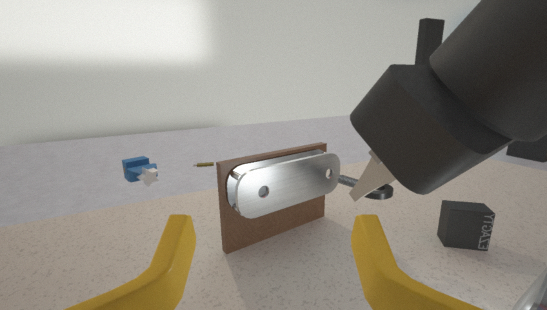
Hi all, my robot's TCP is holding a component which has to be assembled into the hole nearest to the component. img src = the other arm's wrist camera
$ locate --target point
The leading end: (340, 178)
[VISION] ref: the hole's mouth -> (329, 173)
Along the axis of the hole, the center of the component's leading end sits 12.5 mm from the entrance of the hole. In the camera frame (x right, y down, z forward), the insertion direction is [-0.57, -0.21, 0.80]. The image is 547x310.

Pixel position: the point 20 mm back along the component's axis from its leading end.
(360, 185)

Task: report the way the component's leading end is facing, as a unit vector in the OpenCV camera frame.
[-0.63, -0.20, 0.75]

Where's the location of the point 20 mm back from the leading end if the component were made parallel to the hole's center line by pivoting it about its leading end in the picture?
(359, 185)

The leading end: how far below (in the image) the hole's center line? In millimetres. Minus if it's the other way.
1

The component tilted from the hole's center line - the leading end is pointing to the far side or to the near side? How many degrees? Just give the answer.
4° to the near side

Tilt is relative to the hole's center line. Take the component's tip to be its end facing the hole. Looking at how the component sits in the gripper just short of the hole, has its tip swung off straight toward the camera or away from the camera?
Its tip has swung 4° toward the camera.

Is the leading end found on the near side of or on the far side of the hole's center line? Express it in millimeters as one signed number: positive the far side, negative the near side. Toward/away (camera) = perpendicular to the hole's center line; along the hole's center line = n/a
1

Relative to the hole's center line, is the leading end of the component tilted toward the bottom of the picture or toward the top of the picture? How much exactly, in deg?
2° down
